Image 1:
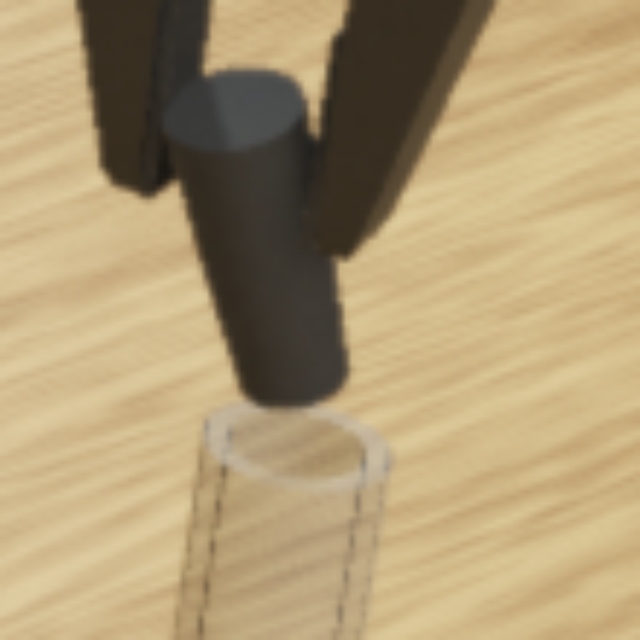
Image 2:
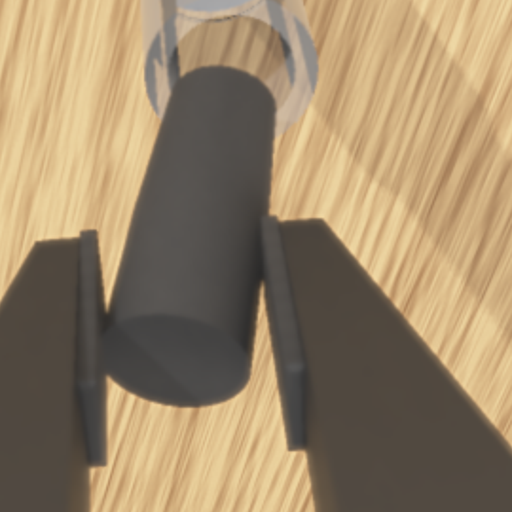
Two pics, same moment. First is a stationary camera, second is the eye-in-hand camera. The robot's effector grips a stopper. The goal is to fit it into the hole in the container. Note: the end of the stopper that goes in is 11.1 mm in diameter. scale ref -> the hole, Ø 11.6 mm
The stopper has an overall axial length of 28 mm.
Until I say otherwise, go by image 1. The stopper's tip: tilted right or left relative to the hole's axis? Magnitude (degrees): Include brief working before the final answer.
Tip at [294, 376]
20 mm back along its center line: [250, 184]
If it were straight, that would be at [326, 163]
The difference has a component of 71.5 px left
At about 12.5 px/mm, that's 71.5 / 12.5 = 5.7 mm
Its tail end leans asin(5.7 / 20) = 17° that way, so its tip points right
Final answer: 17° right
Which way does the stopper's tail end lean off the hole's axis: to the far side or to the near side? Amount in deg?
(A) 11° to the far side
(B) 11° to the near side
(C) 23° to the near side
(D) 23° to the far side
B
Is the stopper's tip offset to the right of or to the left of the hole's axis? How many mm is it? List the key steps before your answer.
Tip at [294, 376], hole at [297, 444]
Gap along the axis ≈ 6.1 mm
Pushed straight in, it lands at [284, 439]
Its miss has a component of 13.3 px left
Scale that way ≈ 12.3 px/mm
Offset = 13.3 / 12.3 = 1.1 mm
Final answer: 1.1 mm left
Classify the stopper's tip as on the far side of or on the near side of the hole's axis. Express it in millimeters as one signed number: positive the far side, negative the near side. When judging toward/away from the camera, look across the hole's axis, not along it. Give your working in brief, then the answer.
Image 1: tip at [294, 376], hole at [297, 444]
Image 2: tip at [222, 105], hole at [231, 74]
Let g be the gap along the axis, d the offset away from image 1's camera, and s the offset to the right in image 1
s ≈ -1.1 mm
In image 1 it looks 5.6 mm out along the axis: 0.88 g + 0.47 d = 5.6
In image 2 it looks 2.5 mm out along the axis: 0.45 g - 0.87 d - 0.21 s = 2.5
Solving: g = 6.1 mm, d = 0.5 mm
Final answer: 0.5
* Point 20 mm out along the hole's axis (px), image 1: [329, 233]
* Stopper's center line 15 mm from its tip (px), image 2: [198, 235]
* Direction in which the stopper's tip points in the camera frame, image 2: [0.14, -0.78, 0.61]
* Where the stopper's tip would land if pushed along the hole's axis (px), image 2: [218, 74]
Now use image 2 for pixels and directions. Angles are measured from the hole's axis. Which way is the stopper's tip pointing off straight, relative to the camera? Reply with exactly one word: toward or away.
toward
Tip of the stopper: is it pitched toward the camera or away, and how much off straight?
Toward, 15°
